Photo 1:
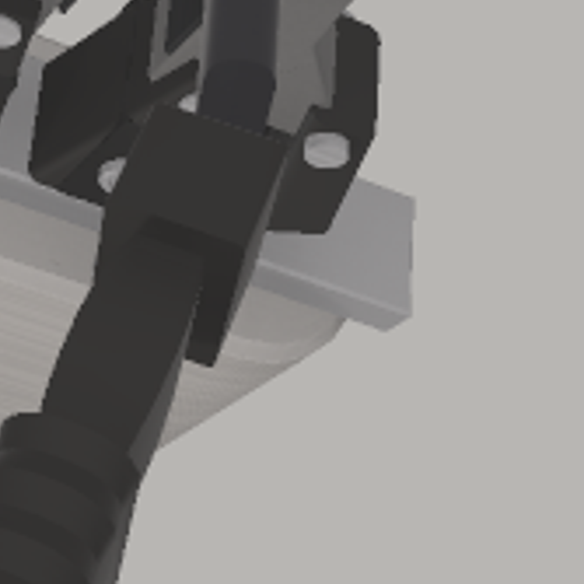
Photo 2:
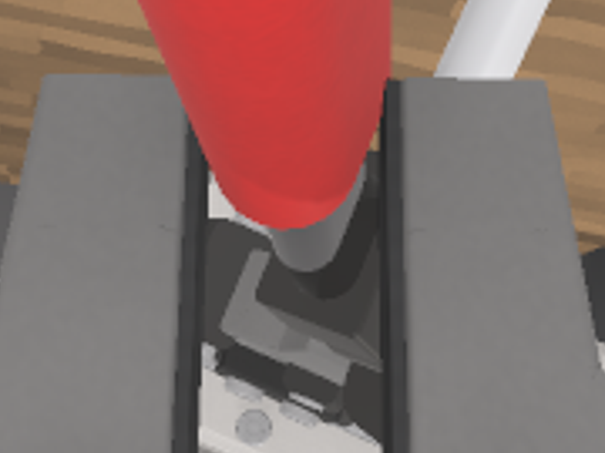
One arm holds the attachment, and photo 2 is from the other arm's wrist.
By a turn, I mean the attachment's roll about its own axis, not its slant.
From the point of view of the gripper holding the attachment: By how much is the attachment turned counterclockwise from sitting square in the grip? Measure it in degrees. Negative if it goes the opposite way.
0

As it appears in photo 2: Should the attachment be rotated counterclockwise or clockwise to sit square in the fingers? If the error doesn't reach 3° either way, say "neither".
neither

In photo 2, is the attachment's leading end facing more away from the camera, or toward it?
toward
